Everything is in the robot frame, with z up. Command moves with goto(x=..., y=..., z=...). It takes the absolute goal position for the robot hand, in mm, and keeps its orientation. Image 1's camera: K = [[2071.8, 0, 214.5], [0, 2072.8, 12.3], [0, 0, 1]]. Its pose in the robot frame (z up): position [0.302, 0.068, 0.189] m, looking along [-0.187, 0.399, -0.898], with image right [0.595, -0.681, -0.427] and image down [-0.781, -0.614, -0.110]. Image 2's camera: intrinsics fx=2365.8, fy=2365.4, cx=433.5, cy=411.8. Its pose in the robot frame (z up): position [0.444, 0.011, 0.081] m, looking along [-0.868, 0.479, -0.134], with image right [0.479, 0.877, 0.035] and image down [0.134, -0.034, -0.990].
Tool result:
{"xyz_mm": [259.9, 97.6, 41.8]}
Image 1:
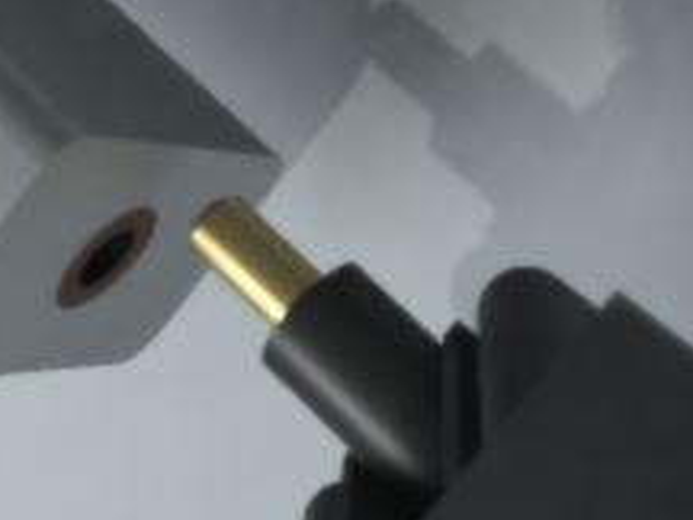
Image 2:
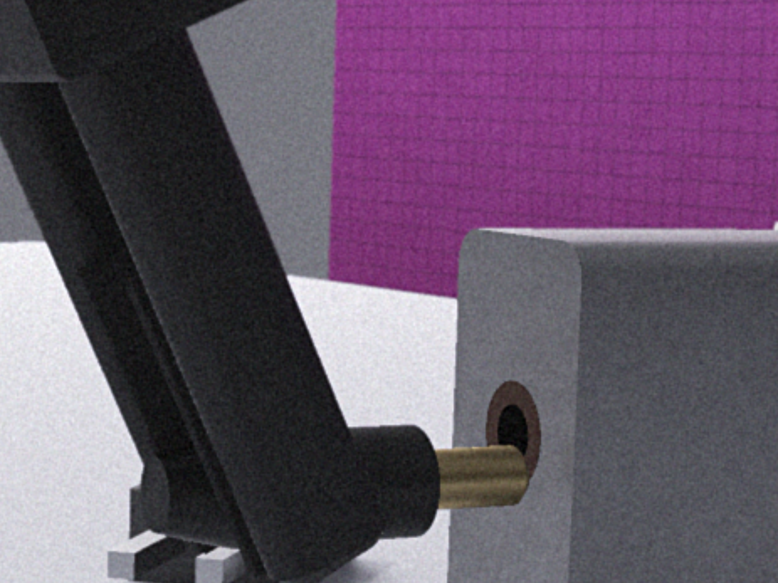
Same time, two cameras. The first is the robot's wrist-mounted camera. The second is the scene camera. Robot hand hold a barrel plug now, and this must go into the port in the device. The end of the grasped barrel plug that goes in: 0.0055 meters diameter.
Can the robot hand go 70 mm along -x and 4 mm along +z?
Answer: goto(x=189.9, y=97.6, z=45.8)
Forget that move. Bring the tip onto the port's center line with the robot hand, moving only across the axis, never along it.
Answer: goto(x=252.7, y=97.6, z=44.4)
